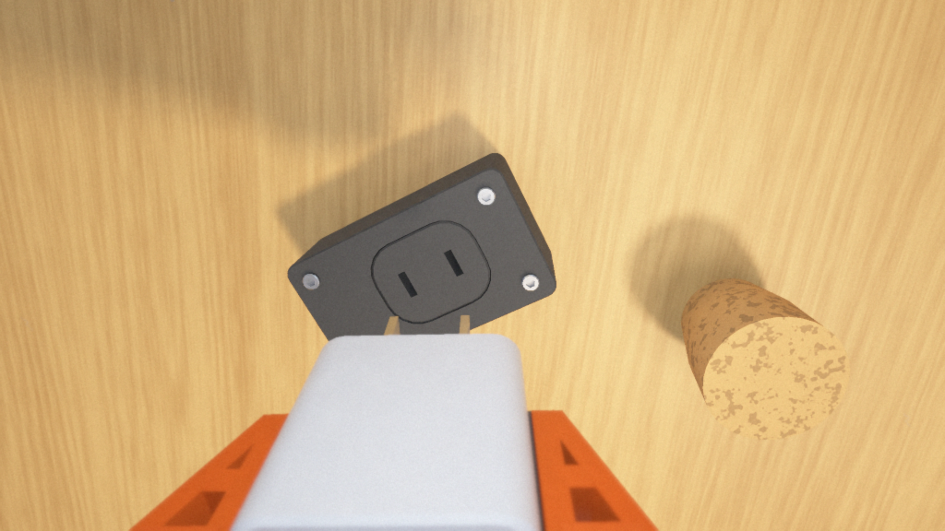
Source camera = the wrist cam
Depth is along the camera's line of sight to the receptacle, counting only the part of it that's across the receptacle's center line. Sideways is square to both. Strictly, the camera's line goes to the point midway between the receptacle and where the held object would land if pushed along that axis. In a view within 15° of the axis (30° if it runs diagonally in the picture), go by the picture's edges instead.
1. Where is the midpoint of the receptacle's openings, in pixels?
[430, 274]
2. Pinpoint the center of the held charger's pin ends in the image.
[430, 330]
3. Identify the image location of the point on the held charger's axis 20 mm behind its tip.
[418, 395]
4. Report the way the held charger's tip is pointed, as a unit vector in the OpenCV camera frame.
[0.01, -0.38, 0.93]
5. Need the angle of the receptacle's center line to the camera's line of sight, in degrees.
22.4°
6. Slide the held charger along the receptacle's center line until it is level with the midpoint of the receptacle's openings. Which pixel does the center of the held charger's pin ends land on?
[451, 265]
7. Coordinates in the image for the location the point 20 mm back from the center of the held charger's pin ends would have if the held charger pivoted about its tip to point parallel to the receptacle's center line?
[411, 390]
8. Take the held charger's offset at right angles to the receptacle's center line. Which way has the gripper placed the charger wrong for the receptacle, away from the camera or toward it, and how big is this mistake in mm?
Toward the camera, 4 mm.
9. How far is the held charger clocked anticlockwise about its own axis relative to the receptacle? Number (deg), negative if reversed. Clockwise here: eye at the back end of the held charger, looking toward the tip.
-25.8
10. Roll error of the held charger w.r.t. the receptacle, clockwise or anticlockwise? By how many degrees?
Clockwise, 25.8°
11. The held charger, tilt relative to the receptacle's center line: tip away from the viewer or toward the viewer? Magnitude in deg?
Toward, 1.6°
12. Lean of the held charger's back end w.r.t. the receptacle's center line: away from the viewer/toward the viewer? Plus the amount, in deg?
Away, 1.6°
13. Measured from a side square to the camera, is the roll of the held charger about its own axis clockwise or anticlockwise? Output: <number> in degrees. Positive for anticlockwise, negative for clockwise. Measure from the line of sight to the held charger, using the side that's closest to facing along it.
12.2
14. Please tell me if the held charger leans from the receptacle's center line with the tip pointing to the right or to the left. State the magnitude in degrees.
Left, 3.9°
